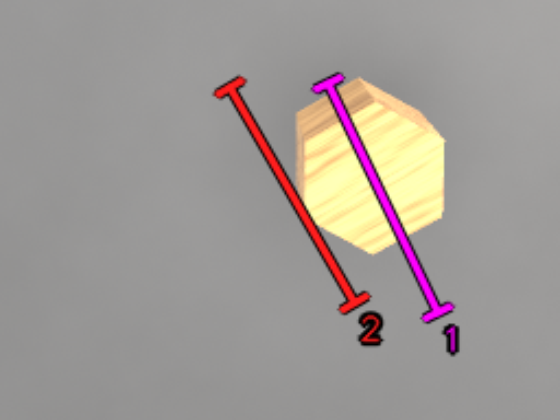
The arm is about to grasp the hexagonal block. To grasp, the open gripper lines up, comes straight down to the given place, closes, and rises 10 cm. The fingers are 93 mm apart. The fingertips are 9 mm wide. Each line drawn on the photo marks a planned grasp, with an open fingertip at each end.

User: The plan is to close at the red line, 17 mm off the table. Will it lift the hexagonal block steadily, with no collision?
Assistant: No.
